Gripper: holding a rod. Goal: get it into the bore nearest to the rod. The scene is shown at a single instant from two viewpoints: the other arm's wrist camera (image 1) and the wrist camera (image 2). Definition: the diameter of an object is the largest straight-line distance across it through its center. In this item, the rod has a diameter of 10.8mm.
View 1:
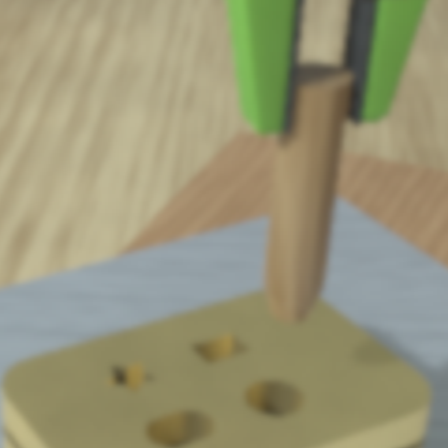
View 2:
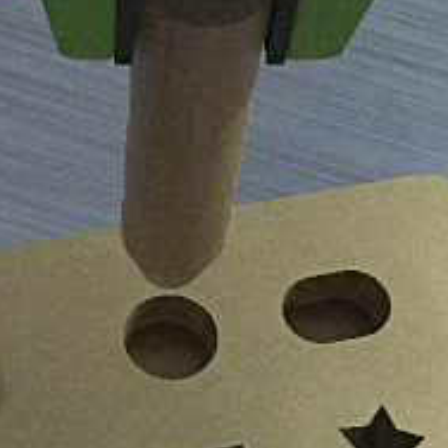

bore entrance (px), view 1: (274, 397)
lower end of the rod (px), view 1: (290, 312)
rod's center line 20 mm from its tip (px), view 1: (301, 213)
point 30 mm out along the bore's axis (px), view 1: (286, 256)
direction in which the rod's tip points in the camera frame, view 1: [0.01, 0.85, 0.53]
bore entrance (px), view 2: (170, 336)
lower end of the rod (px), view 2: (169, 261)
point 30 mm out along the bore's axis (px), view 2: (195, 202)
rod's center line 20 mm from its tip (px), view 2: (183, 154)
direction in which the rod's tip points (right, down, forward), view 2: [0.00, 0.42, 0.91]
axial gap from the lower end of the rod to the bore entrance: 18.2 mm
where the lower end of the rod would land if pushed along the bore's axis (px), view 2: (157, 337)
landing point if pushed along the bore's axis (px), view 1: (282, 395)
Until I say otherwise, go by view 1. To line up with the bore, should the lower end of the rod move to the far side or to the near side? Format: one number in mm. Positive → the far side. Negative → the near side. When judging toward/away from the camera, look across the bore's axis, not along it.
-0.7
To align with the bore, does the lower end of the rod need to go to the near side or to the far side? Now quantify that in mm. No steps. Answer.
near side, 0.7 mm
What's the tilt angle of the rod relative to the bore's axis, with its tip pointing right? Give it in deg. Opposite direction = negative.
-1
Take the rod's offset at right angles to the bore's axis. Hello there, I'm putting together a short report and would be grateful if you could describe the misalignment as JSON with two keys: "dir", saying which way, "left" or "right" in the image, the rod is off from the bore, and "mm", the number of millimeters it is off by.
{"dir": "right", "mm": 1.4}
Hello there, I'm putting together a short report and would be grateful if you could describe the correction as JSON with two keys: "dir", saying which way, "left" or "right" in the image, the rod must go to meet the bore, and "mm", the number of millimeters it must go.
{"dir": "left", "mm": 1.4}
